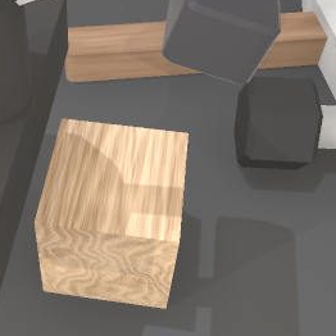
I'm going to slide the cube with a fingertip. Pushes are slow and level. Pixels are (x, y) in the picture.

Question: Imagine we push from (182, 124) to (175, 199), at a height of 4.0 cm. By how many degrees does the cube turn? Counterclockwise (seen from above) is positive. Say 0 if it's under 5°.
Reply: -35
